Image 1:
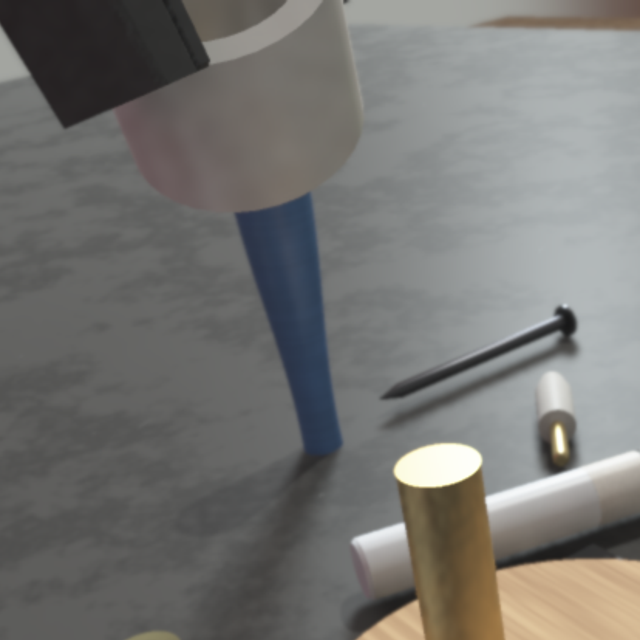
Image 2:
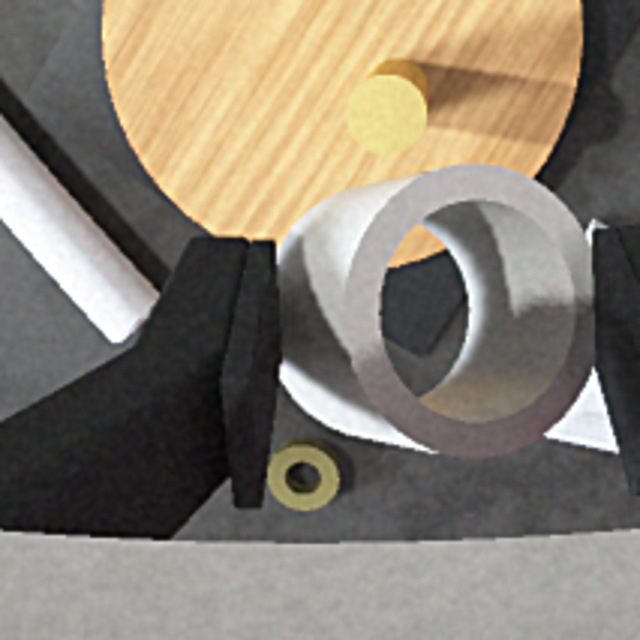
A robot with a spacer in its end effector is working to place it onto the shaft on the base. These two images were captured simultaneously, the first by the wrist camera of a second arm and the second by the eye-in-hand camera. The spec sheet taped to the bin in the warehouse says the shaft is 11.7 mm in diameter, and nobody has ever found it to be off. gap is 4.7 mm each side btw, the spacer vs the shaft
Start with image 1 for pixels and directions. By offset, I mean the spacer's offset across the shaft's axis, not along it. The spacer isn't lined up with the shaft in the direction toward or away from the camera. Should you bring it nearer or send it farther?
Nearer
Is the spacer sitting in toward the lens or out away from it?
out
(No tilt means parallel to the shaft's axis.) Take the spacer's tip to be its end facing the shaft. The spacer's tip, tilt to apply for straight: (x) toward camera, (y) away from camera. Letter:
x
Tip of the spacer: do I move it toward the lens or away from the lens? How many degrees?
Toward the lens, 31°
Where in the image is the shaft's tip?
(437, 465)
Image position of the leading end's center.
(248, 126)
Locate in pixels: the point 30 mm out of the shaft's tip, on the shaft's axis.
(404, 252)
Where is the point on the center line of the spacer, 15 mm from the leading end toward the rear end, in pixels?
(216, 22)
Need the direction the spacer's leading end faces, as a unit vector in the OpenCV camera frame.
[0.04, 0.51, 0.86]
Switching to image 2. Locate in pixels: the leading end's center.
(384, 311)
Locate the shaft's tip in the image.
(386, 114)
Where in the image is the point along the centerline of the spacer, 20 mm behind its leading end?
(476, 310)
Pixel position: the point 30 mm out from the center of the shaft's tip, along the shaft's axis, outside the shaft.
(376, 137)
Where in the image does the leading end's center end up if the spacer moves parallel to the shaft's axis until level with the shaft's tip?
(397, 233)
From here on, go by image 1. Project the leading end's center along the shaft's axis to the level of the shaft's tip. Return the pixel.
(319, 461)
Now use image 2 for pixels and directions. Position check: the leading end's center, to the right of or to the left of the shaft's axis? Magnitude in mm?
Right, 1.5 mm
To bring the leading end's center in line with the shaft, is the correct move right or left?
Left
